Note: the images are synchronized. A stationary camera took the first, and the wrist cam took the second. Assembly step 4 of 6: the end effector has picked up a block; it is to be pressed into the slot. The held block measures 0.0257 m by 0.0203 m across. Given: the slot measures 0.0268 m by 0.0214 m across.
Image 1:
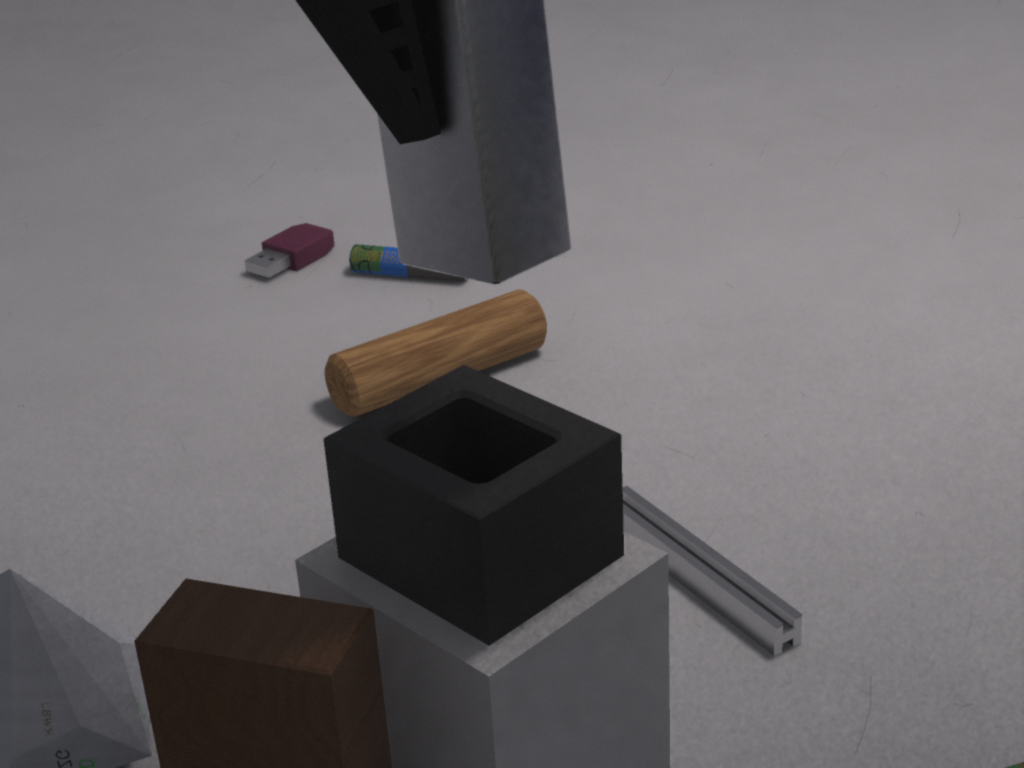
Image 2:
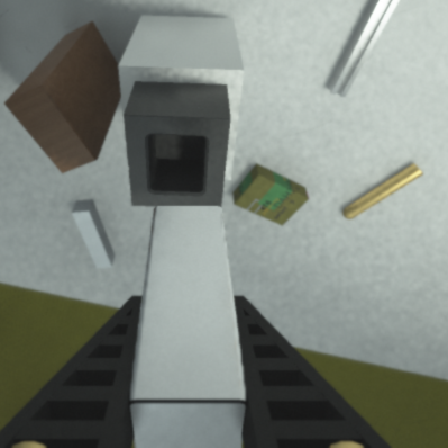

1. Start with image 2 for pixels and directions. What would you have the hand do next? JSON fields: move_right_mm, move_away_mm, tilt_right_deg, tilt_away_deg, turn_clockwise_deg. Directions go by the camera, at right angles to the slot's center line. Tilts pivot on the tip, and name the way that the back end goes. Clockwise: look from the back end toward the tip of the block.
{"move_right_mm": -5.5, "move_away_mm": -1.2, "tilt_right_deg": -1, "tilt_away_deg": 7, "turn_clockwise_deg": 1}
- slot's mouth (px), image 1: (471, 434)
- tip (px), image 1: (485, 257)
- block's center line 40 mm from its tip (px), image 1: (456, 38)
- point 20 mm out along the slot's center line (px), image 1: (464, 342)
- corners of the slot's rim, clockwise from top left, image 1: (382, 433), (462, 390), (560, 435), (480, 482)
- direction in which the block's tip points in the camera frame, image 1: [0.12, 0.91, 0.39]
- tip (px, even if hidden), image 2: (187, 239)
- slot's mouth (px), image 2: (176, 166)
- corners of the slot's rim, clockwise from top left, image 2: (147, 135), (206, 137), (203, 194), (150, 192)
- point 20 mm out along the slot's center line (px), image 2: (173, 201)
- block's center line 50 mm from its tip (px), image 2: (187, 403)
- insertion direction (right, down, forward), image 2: [0.03, -0.62, 0.78]
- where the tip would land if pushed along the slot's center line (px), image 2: (190, 170)
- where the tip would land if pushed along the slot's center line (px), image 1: (496, 425)
